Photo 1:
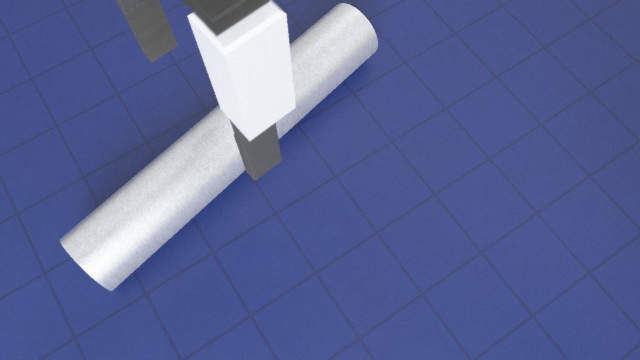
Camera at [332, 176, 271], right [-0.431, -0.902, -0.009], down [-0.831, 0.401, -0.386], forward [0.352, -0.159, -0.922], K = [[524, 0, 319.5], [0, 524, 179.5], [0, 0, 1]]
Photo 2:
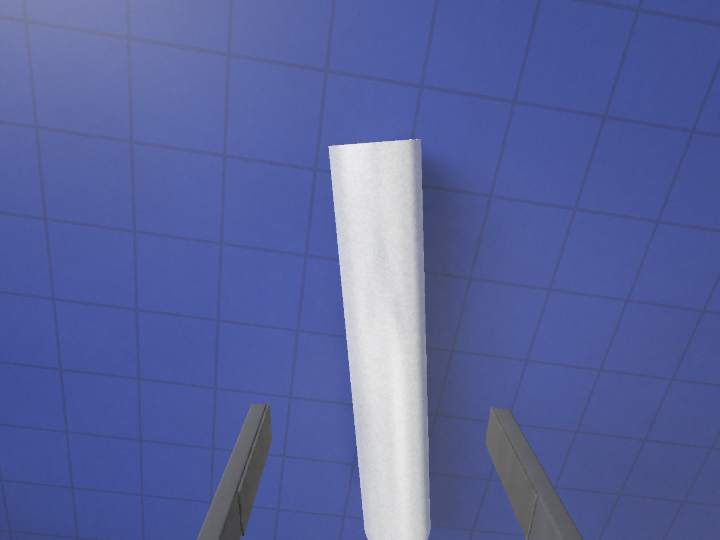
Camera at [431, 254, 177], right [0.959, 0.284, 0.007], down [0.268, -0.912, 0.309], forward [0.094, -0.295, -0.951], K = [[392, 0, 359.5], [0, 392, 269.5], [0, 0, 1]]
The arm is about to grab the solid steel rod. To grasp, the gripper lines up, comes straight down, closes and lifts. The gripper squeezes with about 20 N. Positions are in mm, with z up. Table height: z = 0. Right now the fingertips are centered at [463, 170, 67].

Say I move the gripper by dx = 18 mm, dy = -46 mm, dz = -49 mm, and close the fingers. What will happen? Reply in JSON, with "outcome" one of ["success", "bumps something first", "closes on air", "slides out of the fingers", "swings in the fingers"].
{"outcome": "swings in the fingers"}

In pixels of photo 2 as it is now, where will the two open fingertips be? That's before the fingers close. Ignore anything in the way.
[308, 436] and [455, 439]

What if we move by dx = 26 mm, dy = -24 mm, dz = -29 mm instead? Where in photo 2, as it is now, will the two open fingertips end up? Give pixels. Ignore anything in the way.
[333, 433] and [502, 436]
